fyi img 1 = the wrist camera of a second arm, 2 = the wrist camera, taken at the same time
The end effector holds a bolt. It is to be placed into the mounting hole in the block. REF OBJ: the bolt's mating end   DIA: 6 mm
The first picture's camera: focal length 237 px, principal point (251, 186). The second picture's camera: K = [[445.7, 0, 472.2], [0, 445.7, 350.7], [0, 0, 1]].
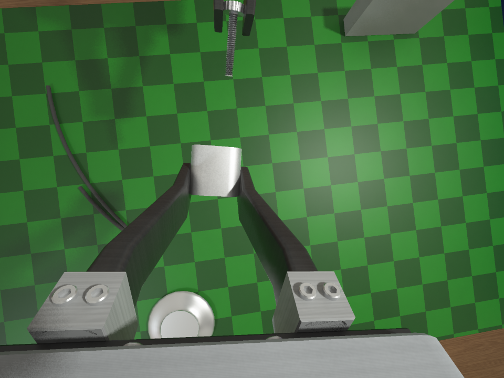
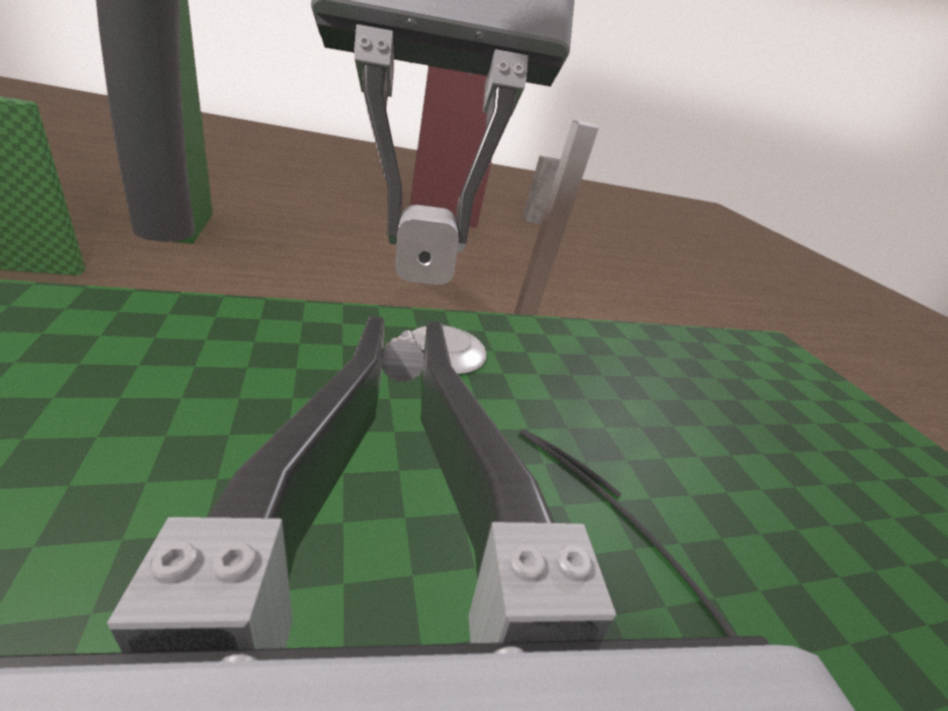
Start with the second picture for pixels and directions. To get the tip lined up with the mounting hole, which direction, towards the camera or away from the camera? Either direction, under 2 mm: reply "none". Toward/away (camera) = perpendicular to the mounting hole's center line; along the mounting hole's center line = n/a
Towards
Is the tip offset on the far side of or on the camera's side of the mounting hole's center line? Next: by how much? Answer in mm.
16.0 mm to the far side
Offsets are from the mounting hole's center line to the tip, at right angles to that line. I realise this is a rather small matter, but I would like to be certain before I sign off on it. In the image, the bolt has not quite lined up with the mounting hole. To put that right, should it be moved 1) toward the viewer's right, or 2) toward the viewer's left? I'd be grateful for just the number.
1
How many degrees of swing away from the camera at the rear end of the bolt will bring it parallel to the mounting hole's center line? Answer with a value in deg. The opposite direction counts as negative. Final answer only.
18.9
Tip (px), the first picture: (228, 76)
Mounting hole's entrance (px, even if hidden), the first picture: (218, 149)
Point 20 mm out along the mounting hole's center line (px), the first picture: (219, 117)
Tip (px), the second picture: (407, 337)
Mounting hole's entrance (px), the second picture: (424, 257)
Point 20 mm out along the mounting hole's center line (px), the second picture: (423, 272)
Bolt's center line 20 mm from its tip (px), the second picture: (405, 347)
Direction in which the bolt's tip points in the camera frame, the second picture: [-0.10, -0.21, 0.97]
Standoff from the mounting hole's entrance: 52.7 mm
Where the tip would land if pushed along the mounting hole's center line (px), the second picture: (412, 286)
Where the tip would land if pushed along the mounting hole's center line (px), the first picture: (224, 151)
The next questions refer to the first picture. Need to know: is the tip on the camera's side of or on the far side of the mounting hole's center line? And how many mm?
16.1 mm to the far side
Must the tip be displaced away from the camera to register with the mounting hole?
No
